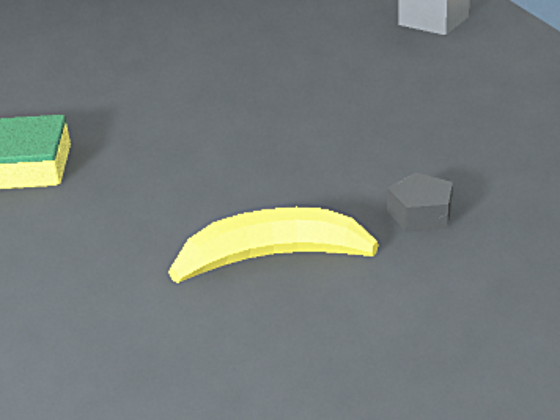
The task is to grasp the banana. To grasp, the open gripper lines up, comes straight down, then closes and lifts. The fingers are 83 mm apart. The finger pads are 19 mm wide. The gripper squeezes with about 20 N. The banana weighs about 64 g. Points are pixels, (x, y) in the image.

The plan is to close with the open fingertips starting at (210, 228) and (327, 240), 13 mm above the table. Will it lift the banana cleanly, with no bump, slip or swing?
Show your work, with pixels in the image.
Way in: a finger hits the banana at (328, 220).
Answer: No.
